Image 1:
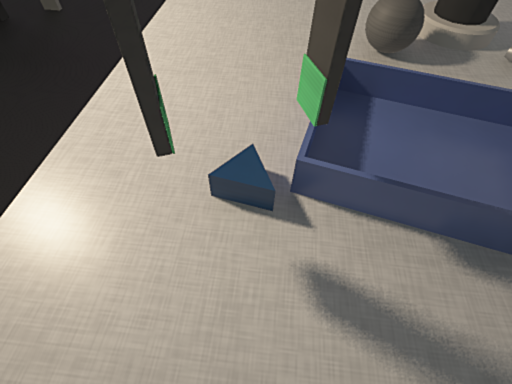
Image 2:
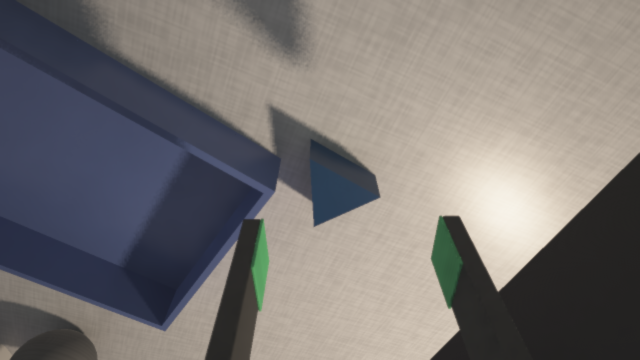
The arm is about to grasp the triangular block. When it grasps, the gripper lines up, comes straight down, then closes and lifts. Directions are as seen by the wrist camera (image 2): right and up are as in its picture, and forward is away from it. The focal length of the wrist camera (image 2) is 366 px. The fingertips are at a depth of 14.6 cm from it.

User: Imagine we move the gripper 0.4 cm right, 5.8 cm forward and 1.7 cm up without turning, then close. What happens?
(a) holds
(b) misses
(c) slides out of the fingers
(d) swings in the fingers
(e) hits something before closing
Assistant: a

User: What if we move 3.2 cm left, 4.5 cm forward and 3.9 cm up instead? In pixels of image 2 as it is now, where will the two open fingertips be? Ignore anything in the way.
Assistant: (217, 151) and (345, 149)

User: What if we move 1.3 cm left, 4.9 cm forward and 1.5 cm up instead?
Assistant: (255, 197) and (380, 194)

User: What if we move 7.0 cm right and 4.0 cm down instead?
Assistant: (440, 340) and (609, 337)
